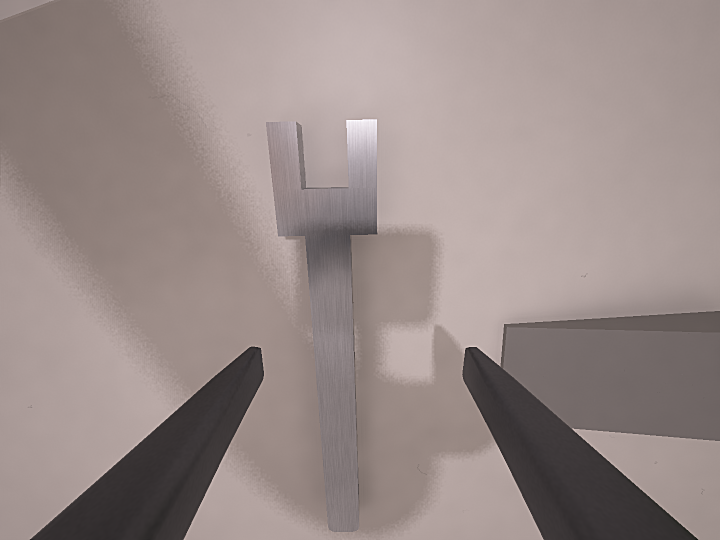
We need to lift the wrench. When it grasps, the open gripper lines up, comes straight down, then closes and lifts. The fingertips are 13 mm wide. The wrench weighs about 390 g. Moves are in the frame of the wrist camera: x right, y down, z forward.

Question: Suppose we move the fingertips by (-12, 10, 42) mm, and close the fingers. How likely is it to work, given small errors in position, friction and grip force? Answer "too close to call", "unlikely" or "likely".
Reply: too close to call
